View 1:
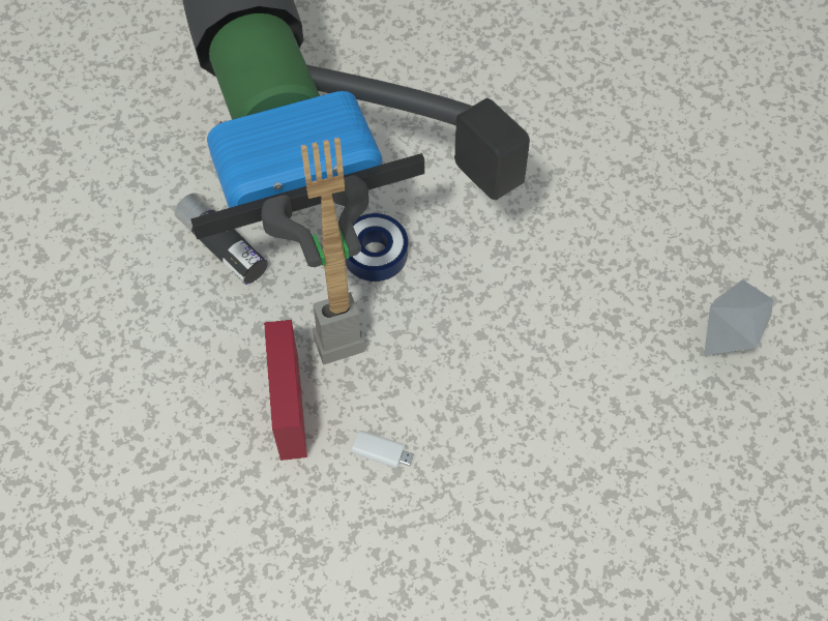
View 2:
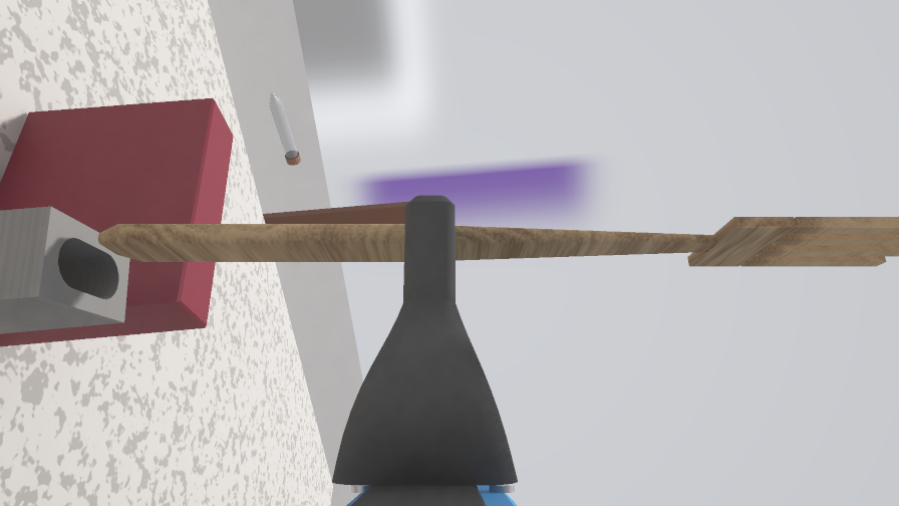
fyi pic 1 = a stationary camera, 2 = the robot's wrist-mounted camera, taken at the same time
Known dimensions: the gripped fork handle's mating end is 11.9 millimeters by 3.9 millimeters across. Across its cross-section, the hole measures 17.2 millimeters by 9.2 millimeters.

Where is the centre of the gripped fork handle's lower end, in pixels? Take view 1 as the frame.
(340, 311)

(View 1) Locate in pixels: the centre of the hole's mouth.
(335, 308)

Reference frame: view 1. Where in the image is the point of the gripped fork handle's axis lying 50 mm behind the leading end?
(334, 262)

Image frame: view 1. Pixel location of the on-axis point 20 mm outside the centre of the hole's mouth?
(334, 292)

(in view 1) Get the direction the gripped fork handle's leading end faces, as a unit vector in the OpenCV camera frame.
[0.00, 0.53, 0.85]

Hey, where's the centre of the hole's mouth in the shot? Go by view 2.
(91, 269)

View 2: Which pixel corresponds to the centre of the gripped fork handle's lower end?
(110, 243)

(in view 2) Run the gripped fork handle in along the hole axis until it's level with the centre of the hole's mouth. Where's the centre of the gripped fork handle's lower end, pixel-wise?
(88, 245)

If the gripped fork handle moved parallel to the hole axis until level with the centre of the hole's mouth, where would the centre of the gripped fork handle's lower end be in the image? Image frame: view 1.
(340, 314)

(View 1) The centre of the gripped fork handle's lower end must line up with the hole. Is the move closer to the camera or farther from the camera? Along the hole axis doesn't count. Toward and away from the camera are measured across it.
farther

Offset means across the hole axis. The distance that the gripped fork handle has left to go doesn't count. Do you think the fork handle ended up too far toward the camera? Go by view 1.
Yes

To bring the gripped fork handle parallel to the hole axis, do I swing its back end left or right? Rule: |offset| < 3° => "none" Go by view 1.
none

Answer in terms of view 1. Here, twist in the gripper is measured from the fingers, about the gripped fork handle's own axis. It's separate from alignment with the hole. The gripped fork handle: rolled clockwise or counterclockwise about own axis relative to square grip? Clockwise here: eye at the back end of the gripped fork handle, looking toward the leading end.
clockwise

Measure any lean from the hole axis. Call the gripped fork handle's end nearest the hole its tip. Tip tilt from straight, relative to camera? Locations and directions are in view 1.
5° toward the camera.

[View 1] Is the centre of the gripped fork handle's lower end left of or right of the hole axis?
right

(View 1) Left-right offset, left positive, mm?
-2 mm
